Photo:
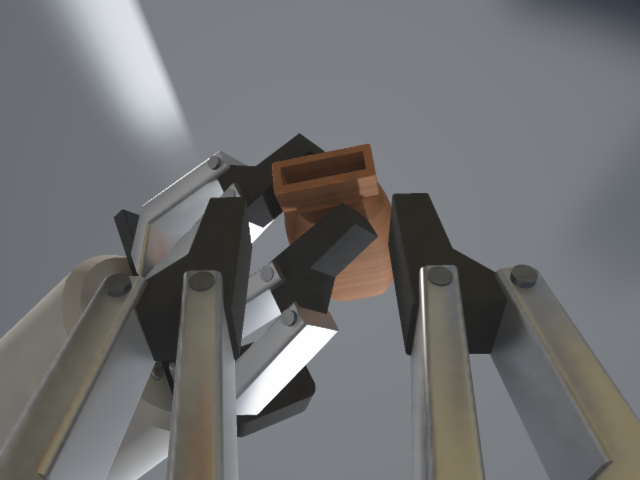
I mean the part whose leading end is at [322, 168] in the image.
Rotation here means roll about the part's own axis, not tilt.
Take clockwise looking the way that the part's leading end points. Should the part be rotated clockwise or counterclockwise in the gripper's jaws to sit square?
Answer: clockwise
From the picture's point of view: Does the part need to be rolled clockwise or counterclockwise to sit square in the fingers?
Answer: counterclockwise
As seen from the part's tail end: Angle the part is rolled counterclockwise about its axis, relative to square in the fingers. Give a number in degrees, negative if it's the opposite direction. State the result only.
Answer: 19.4
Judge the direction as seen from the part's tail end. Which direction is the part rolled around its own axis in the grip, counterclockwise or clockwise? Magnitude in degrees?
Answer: counterclockwise, 19.4°
